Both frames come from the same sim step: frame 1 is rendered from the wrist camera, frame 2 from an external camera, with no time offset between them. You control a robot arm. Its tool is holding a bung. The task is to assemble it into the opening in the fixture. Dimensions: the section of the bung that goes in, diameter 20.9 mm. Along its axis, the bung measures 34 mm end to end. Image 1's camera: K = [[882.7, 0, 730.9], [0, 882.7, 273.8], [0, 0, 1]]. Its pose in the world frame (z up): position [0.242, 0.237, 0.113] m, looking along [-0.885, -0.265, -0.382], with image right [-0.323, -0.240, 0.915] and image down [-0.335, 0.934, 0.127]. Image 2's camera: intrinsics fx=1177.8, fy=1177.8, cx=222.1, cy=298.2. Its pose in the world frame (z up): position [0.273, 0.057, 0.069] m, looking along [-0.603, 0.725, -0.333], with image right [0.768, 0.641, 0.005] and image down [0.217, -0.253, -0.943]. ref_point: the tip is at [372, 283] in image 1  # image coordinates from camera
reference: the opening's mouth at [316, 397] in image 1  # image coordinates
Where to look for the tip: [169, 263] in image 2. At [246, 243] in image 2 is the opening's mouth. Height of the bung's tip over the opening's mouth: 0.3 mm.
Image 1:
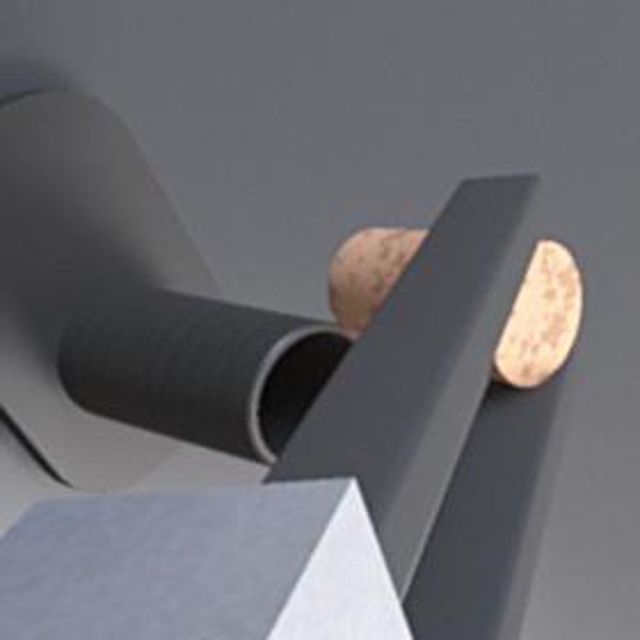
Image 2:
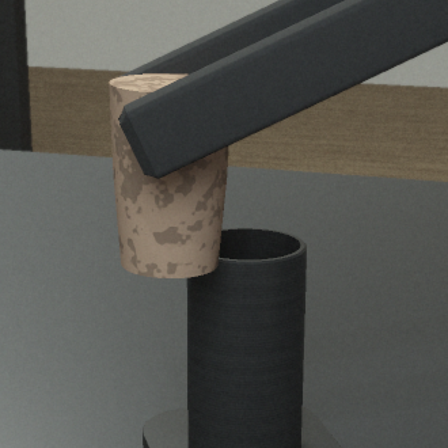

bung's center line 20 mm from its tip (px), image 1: [466, 300]
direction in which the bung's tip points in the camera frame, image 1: [-0.91, -0.14, 0.40]
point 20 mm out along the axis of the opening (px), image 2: [248, 145]
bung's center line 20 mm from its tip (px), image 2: [170, 159]
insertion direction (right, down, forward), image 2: [0.00, 0.94, 0.33]
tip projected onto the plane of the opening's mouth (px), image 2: [169, 264]
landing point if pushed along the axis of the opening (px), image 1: [371, 282]

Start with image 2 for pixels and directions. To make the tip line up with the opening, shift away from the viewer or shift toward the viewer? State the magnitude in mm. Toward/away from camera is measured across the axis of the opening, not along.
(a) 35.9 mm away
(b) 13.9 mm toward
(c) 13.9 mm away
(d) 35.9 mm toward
c

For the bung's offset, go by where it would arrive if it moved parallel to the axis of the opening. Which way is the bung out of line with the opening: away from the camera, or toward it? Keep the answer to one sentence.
It is out of line toward the camera.

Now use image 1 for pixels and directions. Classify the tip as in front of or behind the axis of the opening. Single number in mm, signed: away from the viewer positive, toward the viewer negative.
4.8
